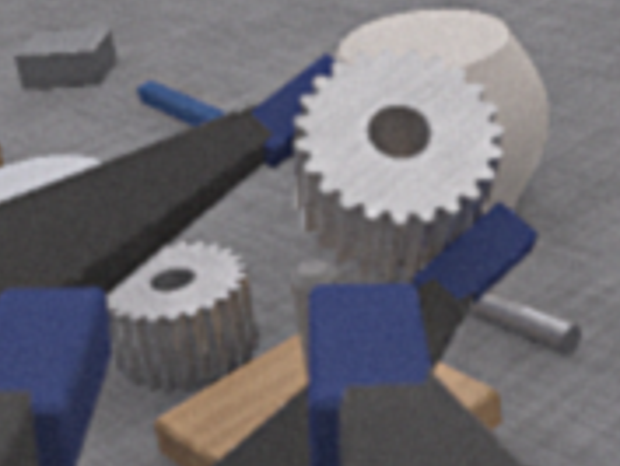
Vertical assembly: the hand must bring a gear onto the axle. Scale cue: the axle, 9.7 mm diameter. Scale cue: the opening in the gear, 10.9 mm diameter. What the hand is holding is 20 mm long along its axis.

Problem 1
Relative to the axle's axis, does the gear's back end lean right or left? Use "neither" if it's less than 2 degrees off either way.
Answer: right
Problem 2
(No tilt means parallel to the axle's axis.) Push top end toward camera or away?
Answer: away
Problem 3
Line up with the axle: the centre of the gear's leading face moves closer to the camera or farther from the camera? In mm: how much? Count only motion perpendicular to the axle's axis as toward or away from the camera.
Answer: farther, 13.0 mm
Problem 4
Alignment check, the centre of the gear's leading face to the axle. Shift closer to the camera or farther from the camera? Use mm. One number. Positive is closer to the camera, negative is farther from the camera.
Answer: -13.0
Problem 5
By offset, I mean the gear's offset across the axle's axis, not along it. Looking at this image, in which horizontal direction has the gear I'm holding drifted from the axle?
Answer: To the right.
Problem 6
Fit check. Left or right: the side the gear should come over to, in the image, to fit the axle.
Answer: Left
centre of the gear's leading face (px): (389, 192)
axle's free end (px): (312, 267)
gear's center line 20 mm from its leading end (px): (399, 131)
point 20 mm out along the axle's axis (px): (297, 177)
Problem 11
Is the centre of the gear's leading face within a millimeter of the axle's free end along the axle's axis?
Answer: no
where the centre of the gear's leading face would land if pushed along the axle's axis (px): (401, 290)
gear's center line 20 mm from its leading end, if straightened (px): (377, 90)
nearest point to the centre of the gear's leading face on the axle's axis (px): (297, 173)
